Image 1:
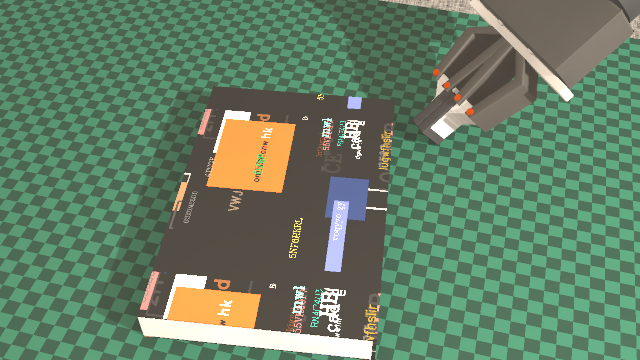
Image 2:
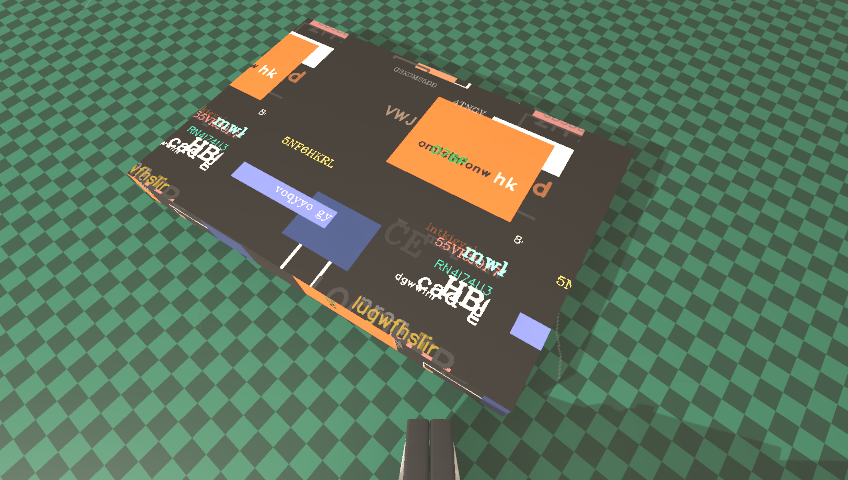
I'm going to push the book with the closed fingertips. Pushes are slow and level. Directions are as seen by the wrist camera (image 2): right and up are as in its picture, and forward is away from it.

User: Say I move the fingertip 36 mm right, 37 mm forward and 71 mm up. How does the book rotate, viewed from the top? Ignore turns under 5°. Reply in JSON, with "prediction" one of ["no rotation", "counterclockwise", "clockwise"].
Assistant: {"prediction": "counterclockwise"}
